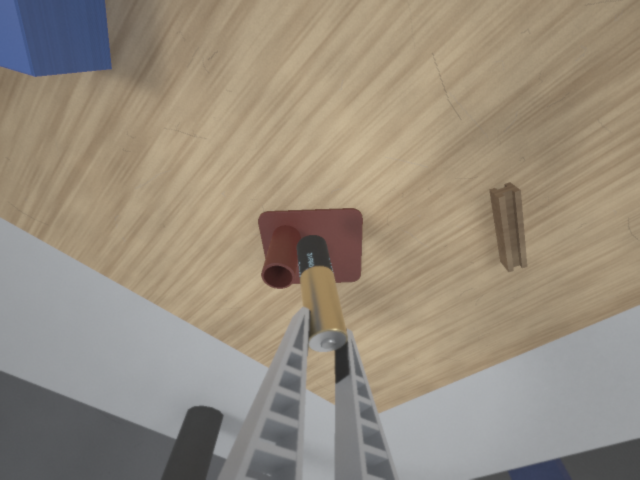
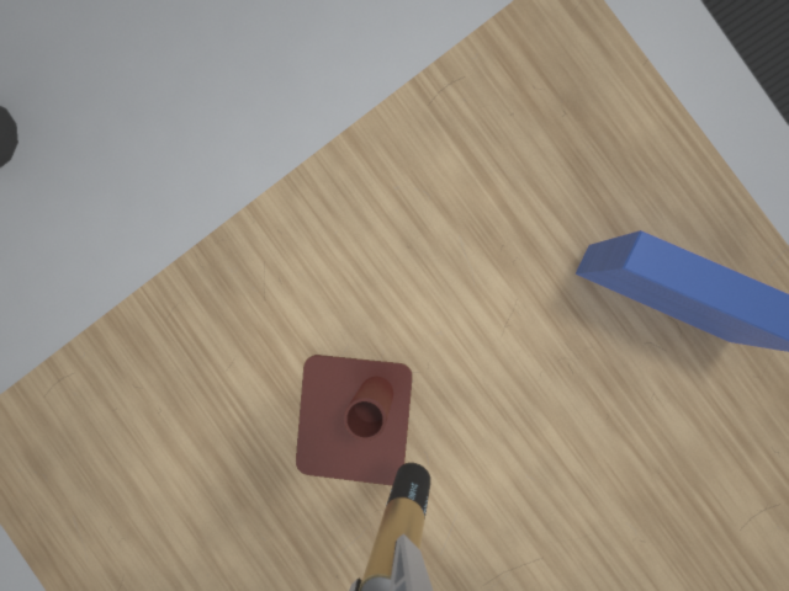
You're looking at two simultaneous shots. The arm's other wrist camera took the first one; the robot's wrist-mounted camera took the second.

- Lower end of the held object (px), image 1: (311, 246)
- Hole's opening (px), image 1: (278, 276)
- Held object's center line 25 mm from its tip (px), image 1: (318, 286)
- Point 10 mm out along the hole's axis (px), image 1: (275, 290)
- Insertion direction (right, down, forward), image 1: [0.01, -0.56, 0.83]
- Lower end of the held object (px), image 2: (413, 478)
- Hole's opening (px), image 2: (364, 419)
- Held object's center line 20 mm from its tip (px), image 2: (404, 515)
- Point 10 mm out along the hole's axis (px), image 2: (360, 428)
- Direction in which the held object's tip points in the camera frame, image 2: [0.20, -0.16, 0.97]
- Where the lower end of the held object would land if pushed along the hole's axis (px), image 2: (413, 472)
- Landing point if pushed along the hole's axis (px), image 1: (312, 240)
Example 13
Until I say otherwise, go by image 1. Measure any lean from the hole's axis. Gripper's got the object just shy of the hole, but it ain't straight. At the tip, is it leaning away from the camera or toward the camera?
Toward
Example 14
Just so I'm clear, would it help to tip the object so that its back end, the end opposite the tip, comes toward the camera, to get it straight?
Yes
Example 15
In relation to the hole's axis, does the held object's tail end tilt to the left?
No
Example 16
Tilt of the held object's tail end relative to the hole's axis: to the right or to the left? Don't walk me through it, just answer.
Right
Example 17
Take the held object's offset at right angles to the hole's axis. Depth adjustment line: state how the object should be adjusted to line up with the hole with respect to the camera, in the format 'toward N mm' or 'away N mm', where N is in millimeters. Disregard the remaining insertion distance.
away 26.3 mm
